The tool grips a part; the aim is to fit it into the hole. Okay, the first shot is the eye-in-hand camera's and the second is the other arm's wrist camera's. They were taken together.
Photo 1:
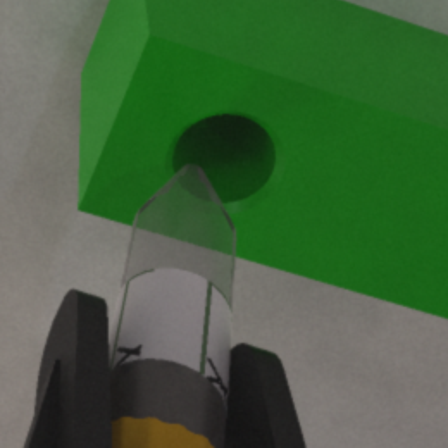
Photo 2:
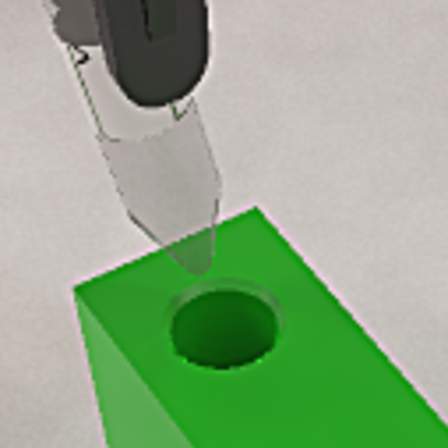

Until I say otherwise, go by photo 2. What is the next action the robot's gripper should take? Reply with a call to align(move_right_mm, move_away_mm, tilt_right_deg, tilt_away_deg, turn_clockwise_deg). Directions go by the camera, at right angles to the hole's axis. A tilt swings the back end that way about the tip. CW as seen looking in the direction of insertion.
align(2.1, -4.7, 11, -4, 0)

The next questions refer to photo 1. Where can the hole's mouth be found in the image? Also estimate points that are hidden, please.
(225, 163)

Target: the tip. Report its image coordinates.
(192, 173)

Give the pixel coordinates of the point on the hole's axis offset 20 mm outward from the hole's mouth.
(249, 265)

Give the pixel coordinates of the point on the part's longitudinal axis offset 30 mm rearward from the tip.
(165, 372)

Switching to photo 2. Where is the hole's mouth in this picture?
(223, 322)

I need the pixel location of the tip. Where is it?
(199, 267)

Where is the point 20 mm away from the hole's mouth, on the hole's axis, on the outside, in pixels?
(208, 189)

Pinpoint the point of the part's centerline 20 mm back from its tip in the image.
(148, 125)

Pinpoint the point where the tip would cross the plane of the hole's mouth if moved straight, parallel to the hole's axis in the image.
(203, 297)

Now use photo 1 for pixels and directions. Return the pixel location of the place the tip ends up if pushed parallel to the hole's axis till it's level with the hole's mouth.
(188, 152)
